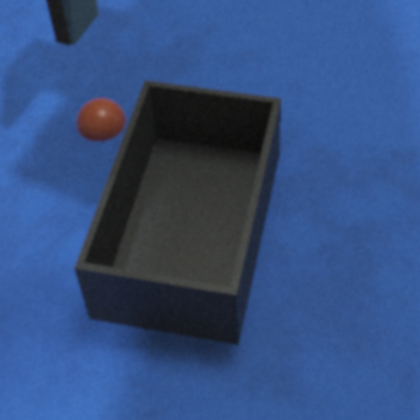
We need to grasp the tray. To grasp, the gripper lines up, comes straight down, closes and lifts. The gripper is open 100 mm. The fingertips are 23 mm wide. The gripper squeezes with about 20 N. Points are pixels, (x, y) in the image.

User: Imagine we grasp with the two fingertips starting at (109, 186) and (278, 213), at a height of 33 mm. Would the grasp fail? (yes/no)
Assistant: no
